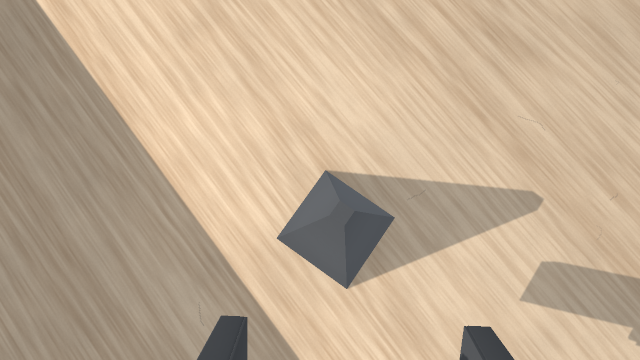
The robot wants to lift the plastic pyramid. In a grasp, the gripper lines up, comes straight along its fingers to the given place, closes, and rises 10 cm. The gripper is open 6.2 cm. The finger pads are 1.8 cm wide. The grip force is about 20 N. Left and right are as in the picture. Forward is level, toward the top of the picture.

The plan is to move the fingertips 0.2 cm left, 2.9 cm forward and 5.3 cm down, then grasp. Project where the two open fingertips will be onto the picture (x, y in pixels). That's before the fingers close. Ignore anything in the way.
(266, 249) and (410, 254)

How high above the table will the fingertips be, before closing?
3.9 cm

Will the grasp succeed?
No.
